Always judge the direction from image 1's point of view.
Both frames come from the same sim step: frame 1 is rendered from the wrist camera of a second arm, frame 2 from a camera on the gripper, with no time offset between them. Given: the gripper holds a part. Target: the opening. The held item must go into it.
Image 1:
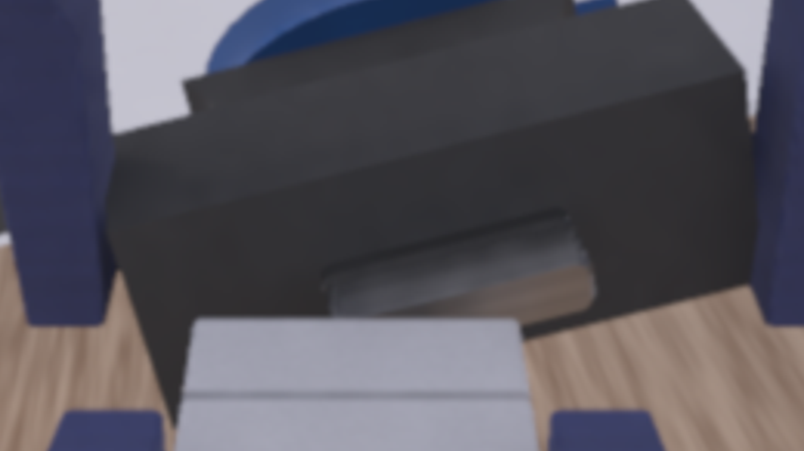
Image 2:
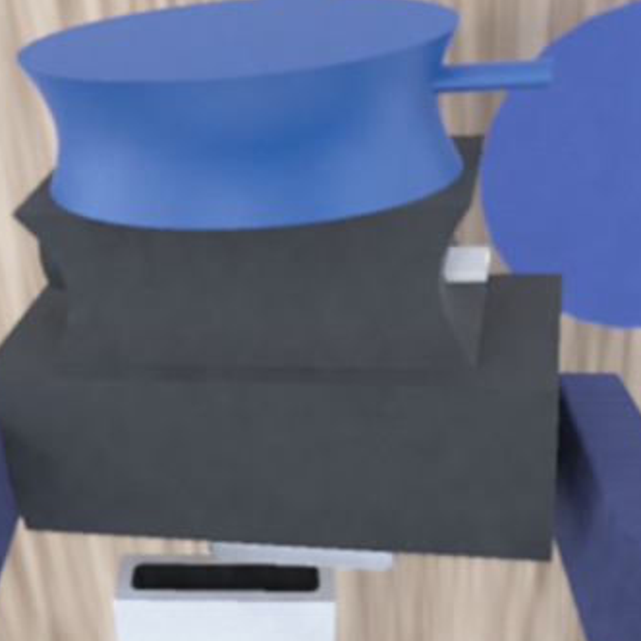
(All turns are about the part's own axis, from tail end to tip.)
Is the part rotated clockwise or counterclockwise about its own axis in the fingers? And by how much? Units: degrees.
counterclockwise, 12°

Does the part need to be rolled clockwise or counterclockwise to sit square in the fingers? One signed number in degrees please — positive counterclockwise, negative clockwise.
-12
